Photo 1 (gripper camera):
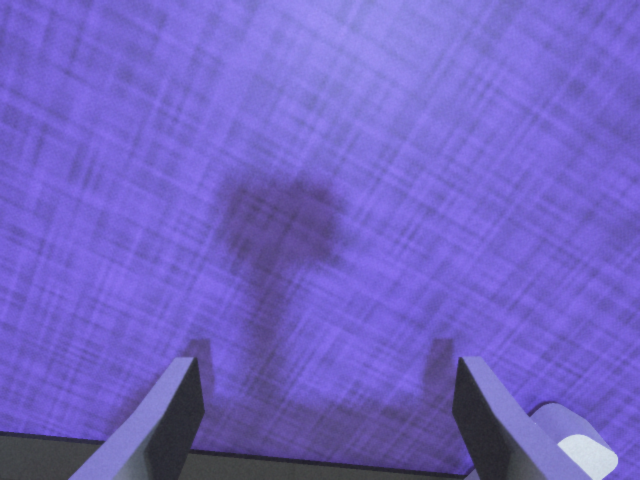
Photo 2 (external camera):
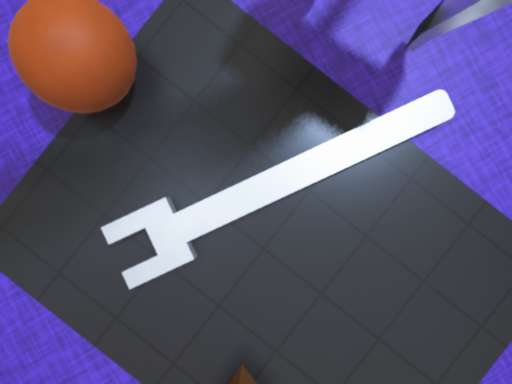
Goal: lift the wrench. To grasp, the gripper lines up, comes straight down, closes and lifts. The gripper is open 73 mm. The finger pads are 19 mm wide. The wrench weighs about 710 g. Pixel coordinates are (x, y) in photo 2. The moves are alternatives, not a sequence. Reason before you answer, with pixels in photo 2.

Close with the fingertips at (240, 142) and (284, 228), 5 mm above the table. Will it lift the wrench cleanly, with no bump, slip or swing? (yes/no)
Way in: clear.
The fingers overlap it by 9 mm from their tips.
Width at the pads: 22 mm
Once gripped, the pads press on it head-on.
Weight: about 710 g
Center of mass: (267, 187), 3 mm horizontally from the middle of where it's gripped
The pads can hold that.
Answer: yes

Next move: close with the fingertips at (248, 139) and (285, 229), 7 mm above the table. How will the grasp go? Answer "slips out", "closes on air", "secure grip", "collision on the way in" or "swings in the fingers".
Way in: clear.
The fingers overlap it by 6 mm from their tips.
Width at the pads: 23 mm
Once gripped, the pads press on it head-on.
Weight: about 710 g
Center of mass: (267, 187), 1 mm horizontally from the middle of where it's gripped
The pads can hold that.
Answer: secure grip
